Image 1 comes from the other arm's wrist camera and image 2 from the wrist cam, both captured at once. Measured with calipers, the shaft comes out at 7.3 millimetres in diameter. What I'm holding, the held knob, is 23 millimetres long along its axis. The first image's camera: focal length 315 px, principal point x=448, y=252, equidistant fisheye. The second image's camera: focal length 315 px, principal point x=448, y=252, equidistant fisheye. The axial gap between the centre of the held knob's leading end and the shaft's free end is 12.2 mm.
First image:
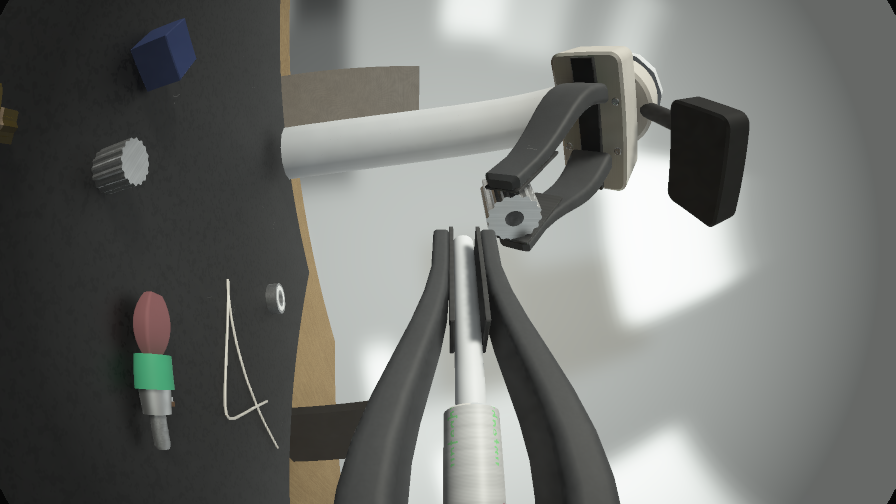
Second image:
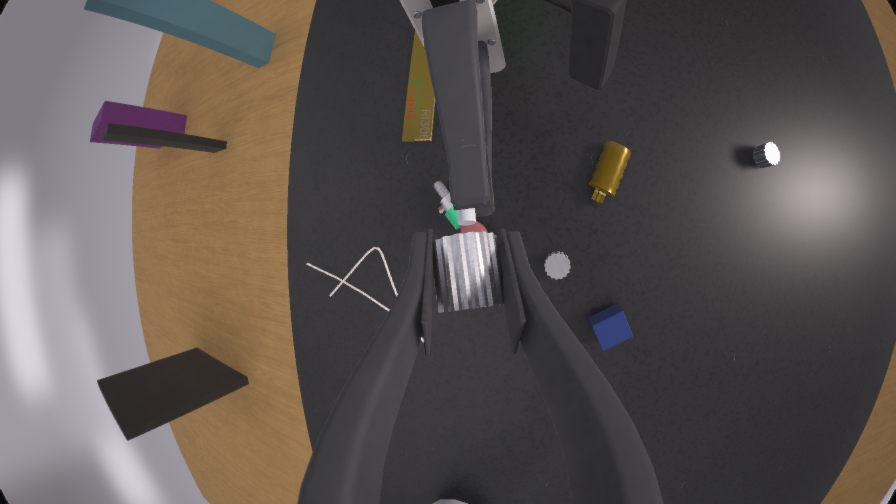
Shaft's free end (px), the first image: x=462, y=243
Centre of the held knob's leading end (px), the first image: x=514, y=218
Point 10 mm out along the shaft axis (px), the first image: x=461, y=227
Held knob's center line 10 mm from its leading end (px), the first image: x=510, y=204
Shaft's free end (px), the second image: x=467, y=222
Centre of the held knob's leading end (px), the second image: x=463, y=240
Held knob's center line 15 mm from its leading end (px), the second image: x=469, y=285
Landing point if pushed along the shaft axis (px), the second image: x=461, y=206
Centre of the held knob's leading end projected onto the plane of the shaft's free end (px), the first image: x=520, y=237
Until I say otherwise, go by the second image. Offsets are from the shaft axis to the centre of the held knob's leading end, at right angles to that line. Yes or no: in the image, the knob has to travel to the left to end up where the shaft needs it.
No
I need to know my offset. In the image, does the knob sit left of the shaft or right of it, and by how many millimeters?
Left of it, 2 mm
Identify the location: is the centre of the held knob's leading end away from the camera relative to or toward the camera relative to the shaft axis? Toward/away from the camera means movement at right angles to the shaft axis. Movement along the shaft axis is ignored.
Toward
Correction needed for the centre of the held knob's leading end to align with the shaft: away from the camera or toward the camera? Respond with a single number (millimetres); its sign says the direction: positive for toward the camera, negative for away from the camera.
-21
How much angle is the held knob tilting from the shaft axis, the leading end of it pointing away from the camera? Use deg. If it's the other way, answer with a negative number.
-1
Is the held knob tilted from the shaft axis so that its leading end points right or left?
Left
